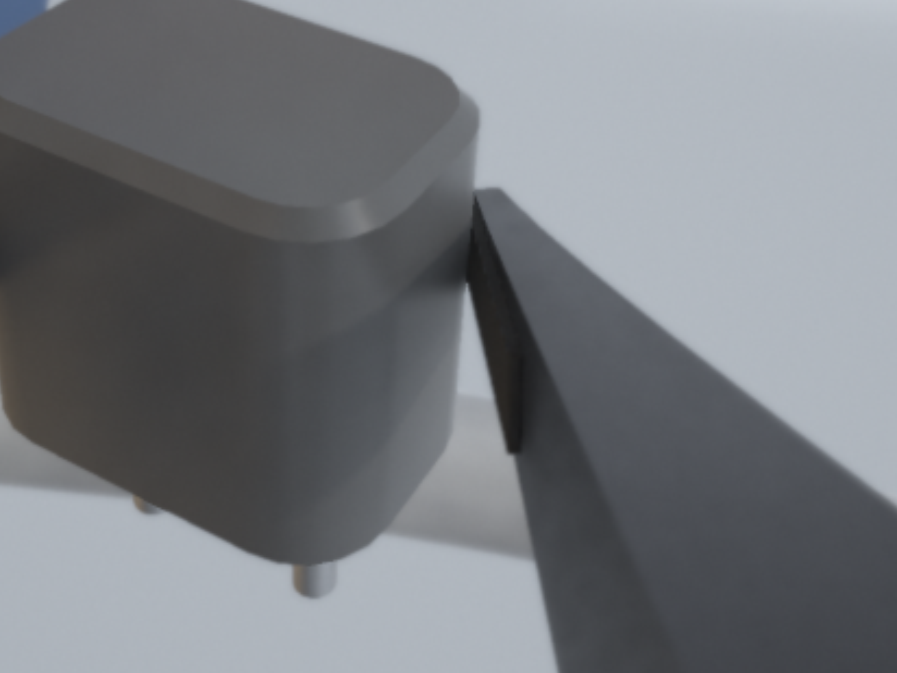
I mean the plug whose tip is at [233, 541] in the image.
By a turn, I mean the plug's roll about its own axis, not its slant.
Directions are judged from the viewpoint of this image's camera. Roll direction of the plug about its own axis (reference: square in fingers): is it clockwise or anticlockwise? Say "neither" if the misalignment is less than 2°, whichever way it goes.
Clockwise

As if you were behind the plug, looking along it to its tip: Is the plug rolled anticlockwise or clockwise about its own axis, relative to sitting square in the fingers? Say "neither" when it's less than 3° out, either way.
Clockwise

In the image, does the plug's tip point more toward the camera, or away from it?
Away
